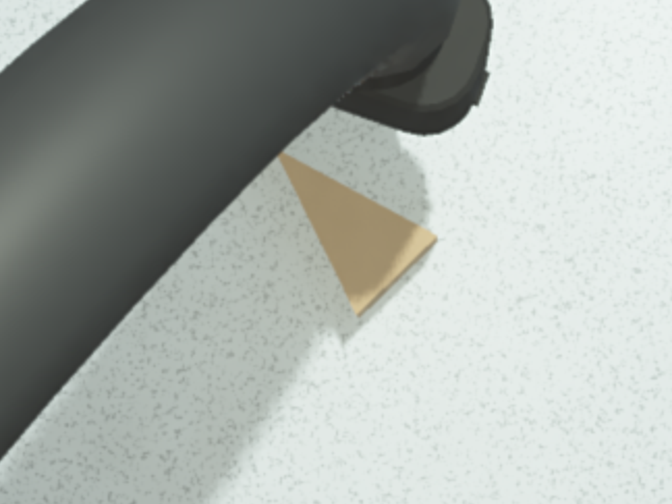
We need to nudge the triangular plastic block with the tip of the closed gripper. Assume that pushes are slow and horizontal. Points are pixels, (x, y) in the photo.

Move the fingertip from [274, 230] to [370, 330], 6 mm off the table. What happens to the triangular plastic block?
It slides, and turns counterclockwise by about 10° (seen from above).
